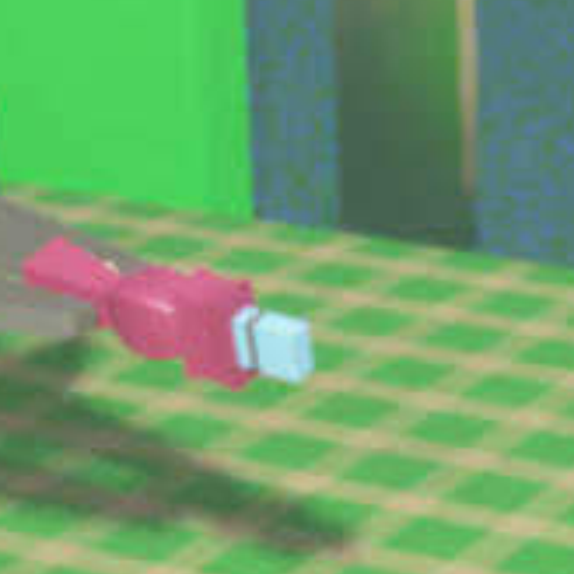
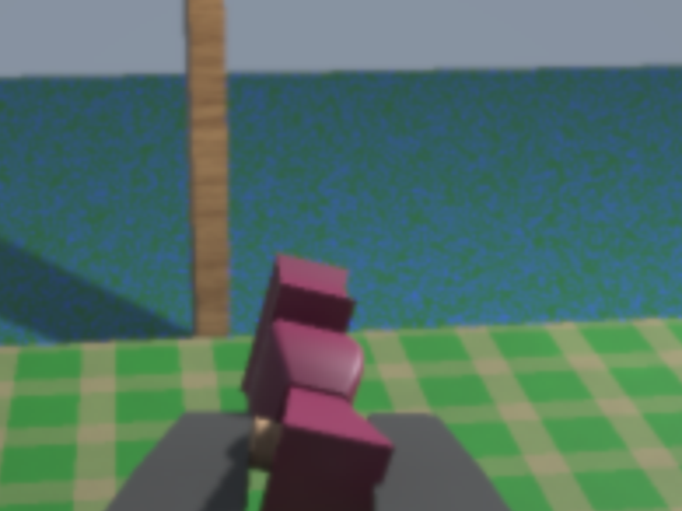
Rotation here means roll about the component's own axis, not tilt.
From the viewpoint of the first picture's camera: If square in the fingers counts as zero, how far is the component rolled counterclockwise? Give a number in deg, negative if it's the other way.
15
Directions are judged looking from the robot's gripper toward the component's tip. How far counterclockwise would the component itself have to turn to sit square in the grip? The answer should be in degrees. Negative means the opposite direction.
15
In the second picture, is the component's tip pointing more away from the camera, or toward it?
away
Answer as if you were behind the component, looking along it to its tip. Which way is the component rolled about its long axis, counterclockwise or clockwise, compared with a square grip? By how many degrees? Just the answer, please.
15 deg clockwise
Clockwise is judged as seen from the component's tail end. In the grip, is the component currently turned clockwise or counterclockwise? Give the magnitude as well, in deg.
15 deg clockwise
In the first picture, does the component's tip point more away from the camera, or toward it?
toward
